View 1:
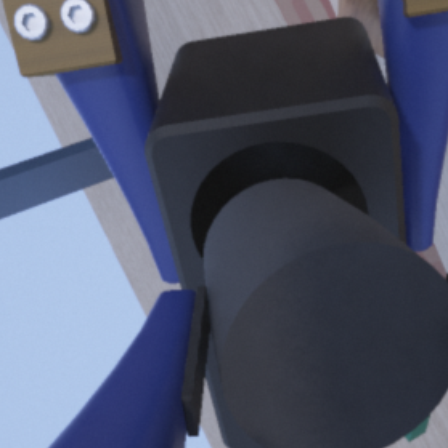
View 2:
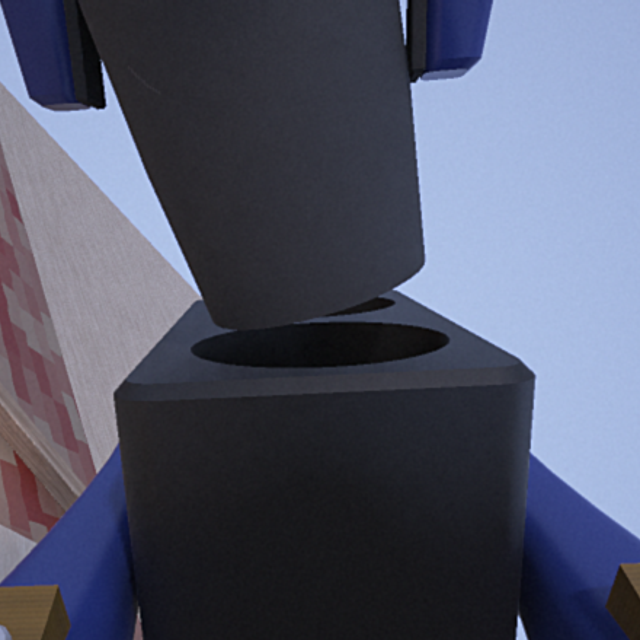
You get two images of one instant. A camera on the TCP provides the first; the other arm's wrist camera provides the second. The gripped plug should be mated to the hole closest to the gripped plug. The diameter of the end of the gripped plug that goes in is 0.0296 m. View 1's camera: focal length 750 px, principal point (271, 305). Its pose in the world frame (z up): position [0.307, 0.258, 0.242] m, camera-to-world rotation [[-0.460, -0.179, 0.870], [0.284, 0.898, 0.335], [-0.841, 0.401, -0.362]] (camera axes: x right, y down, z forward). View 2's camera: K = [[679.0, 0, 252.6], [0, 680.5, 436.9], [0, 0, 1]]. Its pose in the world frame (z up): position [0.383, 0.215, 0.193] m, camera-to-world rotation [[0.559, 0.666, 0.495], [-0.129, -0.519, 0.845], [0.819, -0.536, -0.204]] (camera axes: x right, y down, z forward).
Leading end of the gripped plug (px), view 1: (281, 254)
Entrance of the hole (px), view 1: (279, 225)
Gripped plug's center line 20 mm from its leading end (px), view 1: (312, 306)
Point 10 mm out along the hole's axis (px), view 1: (280, 255)
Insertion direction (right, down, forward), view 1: [0.00, -0.58, 0.82]
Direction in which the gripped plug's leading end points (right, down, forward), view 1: [-0.21, -0.43, 0.88]
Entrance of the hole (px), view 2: (317, 341)
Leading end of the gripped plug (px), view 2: (315, 287)
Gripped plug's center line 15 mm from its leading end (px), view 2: (281, 157)
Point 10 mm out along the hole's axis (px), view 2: (315, 254)
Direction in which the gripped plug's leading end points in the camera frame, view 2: [0.29, 0.87, 0.40]
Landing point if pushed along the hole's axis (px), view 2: (316, 337)
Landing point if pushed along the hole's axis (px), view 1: (281, 236)
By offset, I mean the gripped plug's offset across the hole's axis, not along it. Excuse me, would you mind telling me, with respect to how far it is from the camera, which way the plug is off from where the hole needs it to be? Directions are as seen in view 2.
Too far from the camera
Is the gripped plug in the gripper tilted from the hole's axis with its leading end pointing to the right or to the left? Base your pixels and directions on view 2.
Right
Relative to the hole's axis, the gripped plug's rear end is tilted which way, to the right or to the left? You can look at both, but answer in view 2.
Left
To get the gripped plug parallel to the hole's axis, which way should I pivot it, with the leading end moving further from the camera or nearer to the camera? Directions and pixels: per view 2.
Nearer
